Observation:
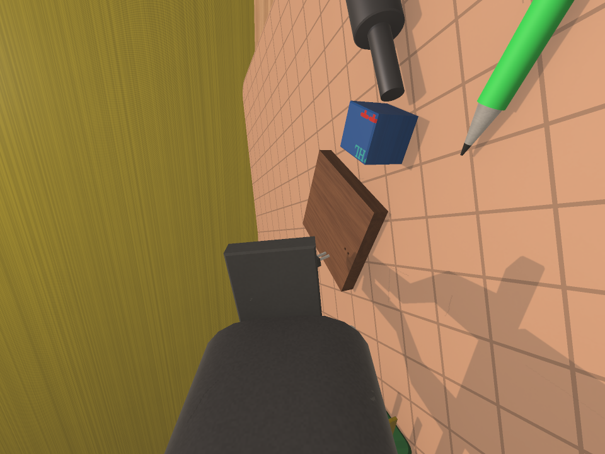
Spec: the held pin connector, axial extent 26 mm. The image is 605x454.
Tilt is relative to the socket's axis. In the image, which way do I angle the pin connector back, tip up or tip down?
Tip down
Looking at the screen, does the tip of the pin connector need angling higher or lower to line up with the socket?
Lower
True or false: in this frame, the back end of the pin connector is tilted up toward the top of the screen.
False
